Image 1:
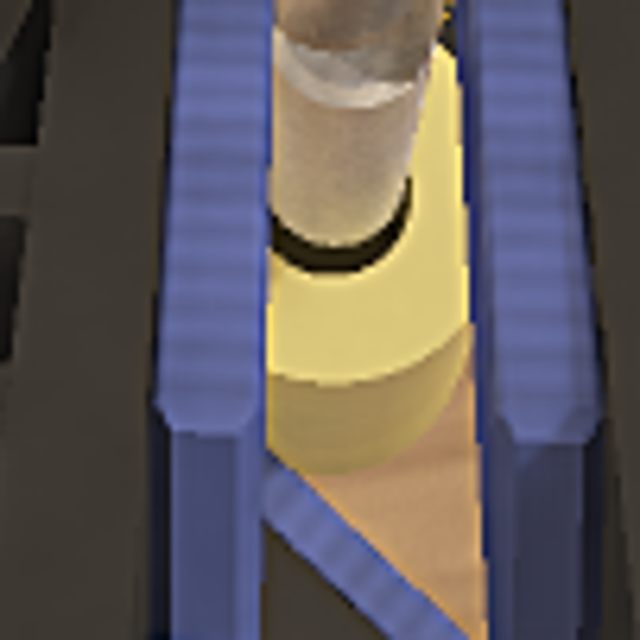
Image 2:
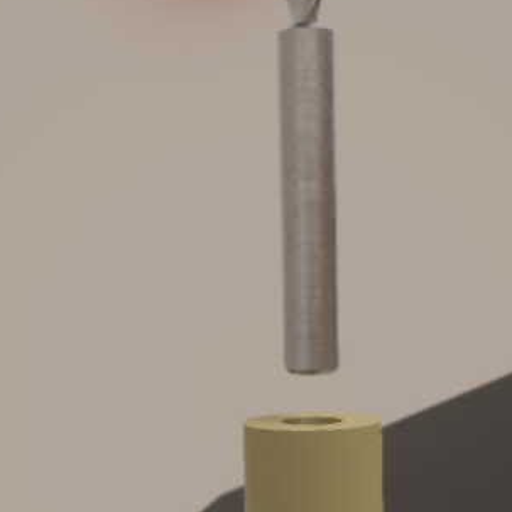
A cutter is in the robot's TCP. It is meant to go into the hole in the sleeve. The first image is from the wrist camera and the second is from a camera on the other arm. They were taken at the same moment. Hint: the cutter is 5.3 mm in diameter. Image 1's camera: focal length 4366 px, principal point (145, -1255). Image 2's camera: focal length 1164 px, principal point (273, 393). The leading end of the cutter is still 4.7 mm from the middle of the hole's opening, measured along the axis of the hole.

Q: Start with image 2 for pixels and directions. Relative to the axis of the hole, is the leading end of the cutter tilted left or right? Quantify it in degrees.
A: 0°
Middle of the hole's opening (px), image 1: (330, 191)
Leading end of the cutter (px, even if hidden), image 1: (333, 171)
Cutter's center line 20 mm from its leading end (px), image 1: (344, 83)
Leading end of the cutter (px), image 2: (311, 372)
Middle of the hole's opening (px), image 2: (311, 420)
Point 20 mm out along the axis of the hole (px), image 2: (307, 213)
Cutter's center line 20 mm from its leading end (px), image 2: (307, 163)
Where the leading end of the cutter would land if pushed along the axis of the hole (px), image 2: (312, 420)
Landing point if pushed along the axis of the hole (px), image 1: (332, 190)
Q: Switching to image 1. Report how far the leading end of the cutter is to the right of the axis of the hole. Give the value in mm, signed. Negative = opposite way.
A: 0.1
